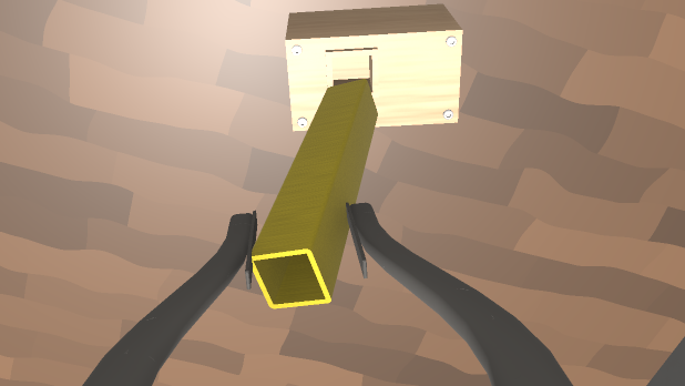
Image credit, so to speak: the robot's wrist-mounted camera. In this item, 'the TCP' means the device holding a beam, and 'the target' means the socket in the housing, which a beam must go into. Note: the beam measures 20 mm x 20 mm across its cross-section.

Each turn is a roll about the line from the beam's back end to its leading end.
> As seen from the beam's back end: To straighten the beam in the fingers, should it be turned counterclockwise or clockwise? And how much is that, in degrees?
16° clockwise
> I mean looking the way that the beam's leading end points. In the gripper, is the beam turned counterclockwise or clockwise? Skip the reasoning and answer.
counterclockwise
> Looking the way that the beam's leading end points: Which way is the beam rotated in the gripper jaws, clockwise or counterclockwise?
counterclockwise
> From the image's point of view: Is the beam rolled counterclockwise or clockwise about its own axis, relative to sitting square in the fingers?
counterclockwise
